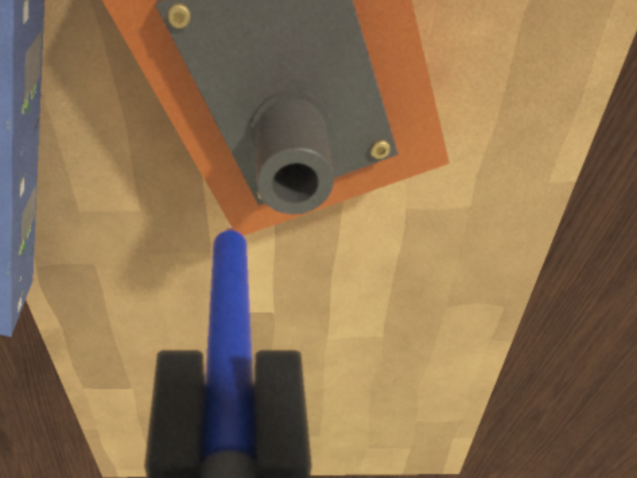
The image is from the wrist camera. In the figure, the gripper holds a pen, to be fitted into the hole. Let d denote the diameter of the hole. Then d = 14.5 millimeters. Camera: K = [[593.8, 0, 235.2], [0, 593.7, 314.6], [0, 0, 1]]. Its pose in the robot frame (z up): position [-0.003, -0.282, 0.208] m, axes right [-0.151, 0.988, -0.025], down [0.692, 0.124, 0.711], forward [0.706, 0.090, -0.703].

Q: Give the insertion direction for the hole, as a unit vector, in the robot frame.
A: [0.00, 0.00, -1.00]
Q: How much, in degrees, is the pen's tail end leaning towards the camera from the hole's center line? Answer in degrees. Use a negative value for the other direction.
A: 12
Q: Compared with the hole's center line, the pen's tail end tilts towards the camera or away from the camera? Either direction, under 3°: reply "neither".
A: Towards
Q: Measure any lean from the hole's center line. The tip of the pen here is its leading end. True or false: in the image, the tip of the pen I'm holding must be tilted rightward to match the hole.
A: True
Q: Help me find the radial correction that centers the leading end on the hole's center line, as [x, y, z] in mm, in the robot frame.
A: [-1.7, 19.5, 0.0]
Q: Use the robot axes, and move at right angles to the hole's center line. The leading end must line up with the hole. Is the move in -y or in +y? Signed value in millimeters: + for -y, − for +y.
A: -19.5
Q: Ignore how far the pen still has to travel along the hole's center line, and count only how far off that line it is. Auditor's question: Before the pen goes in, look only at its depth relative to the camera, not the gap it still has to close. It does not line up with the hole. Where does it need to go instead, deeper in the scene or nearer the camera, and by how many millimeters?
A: Deeper in the scene, 2.2 mm
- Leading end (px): [230, 227]
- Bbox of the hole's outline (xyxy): [272, 163, 318, 203]
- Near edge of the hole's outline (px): [295, 163]
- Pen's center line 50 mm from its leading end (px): [229, 329]
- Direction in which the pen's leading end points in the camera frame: [-0.01, -0.55, 0.83]
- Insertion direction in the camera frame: [0.02, -0.71, 0.70]
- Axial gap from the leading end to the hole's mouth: 24.8 mm
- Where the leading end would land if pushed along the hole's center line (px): [232, 179]
